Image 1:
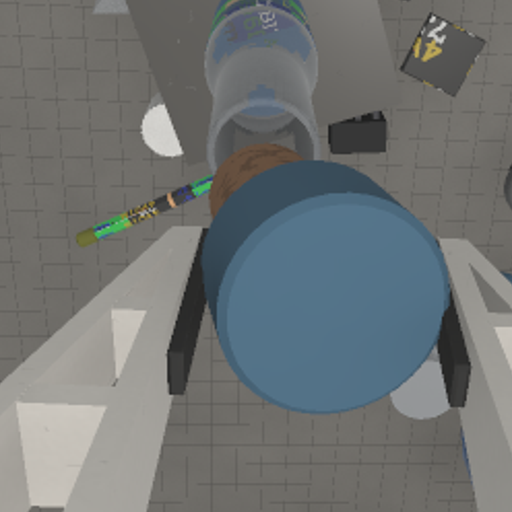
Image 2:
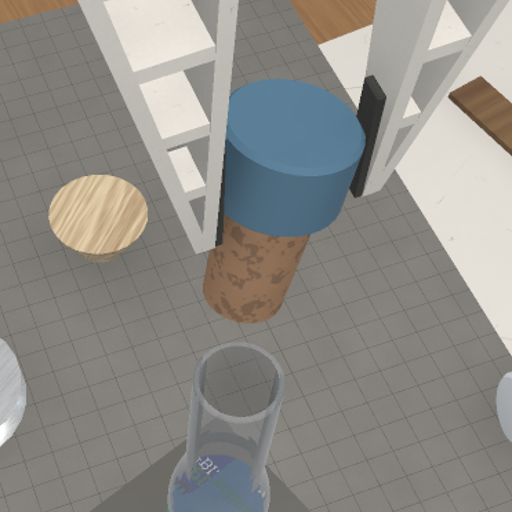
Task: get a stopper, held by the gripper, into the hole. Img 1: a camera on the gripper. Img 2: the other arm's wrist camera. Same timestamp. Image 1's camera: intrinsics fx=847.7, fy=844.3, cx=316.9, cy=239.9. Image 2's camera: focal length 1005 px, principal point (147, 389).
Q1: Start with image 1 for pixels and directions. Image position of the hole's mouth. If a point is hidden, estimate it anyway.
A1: (264, 153)
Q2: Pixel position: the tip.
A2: (263, 197)
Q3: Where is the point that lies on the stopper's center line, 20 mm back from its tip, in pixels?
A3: (290, 237)
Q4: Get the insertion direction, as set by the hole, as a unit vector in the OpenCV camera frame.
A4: [-0.07, -0.42, 0.90]
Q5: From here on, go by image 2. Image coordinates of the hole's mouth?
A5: (239, 380)
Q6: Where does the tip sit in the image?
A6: (242, 292)
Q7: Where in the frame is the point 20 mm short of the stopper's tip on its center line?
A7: (262, 225)
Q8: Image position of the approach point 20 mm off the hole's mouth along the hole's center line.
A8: (246, 338)
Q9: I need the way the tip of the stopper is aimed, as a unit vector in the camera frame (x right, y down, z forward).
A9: [-0.13, 0.60, 0.79]
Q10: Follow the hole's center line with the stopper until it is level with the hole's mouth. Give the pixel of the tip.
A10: (230, 367)
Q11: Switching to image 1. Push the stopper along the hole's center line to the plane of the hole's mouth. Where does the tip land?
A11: (262, 133)
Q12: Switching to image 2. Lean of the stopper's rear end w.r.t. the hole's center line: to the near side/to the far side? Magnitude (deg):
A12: Far side, 10 deg
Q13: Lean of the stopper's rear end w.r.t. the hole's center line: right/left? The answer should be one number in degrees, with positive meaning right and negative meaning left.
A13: 5
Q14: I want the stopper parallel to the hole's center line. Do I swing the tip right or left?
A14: Right
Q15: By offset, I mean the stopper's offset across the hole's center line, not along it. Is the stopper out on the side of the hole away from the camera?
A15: Yes
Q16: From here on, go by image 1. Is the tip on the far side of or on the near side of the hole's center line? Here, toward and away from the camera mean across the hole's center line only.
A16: Near side
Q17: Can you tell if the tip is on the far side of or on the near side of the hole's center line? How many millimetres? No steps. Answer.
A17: Near side, 4.2 mm
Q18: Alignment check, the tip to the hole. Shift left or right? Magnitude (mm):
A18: Right, 0.3 mm
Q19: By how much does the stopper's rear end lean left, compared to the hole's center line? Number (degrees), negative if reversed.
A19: -10
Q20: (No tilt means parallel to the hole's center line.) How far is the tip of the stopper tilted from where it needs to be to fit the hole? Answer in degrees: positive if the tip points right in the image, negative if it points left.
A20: -10°
